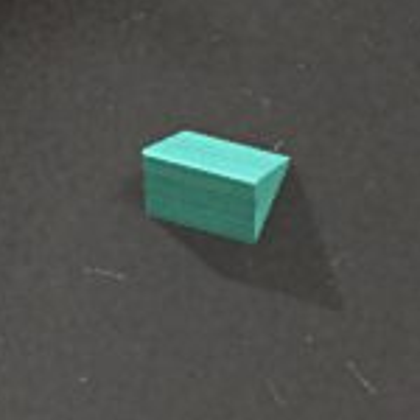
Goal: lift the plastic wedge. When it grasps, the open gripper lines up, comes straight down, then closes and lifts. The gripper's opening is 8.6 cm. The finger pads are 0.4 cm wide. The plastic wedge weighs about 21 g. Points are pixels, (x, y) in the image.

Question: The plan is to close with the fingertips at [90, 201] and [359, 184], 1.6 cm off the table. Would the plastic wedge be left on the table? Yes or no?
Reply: Yes
